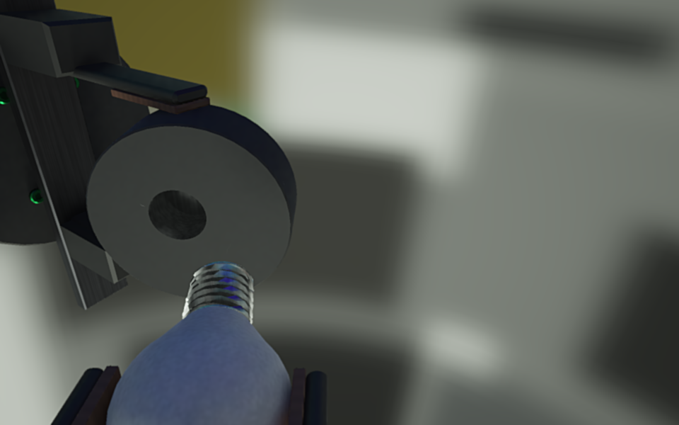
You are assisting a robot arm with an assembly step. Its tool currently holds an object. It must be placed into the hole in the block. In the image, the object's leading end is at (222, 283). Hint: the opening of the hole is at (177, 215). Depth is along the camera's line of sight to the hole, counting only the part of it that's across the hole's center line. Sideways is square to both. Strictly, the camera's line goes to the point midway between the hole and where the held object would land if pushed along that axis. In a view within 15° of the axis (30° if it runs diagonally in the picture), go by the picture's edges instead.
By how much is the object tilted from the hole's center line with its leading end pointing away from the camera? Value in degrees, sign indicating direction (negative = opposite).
-1
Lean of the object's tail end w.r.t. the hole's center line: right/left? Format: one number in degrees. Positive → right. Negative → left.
8
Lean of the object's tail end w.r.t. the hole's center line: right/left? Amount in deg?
Right, 8°
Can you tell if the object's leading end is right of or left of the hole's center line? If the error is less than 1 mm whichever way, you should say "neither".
Right
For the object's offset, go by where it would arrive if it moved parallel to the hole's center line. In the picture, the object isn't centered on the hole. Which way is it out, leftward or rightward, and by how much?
Rightward, 14.4 mm
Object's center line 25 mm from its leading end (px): (207, 400)
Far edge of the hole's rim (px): (168, 236)
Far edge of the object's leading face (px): (212, 303)
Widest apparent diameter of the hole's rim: 60 px
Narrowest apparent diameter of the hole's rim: 47 px
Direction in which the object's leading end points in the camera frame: [-0.13, -0.55, 0.82]
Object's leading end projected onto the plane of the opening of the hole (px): (244, 221)
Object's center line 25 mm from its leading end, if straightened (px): (184, 393)
